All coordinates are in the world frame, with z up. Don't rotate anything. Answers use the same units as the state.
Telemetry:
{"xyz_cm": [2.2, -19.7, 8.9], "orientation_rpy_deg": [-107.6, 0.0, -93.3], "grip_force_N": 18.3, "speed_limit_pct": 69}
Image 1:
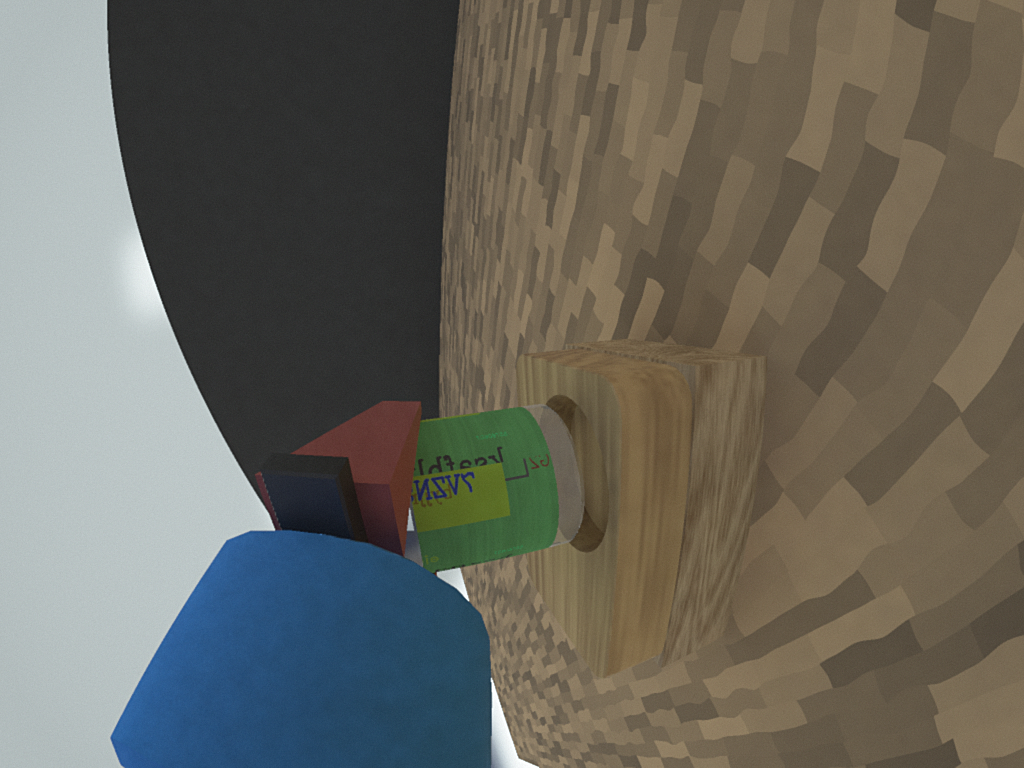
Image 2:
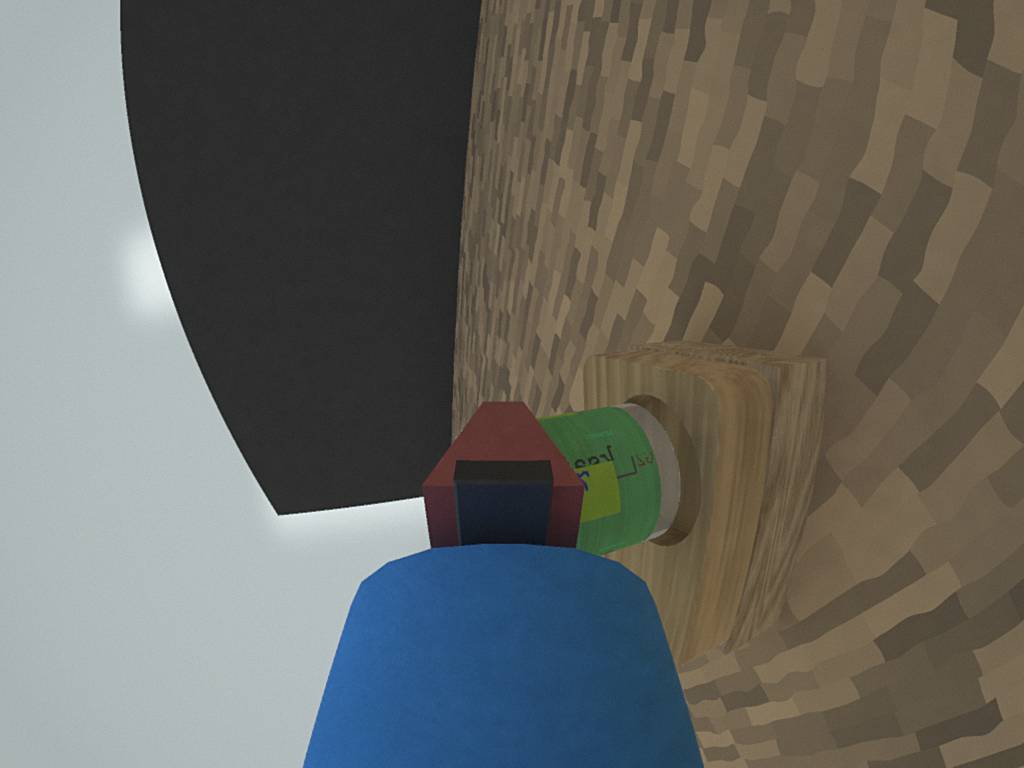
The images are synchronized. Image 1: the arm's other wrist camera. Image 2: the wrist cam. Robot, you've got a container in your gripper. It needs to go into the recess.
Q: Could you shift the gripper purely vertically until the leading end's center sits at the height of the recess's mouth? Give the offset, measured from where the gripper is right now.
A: [0.0, 0.0, -0.7]
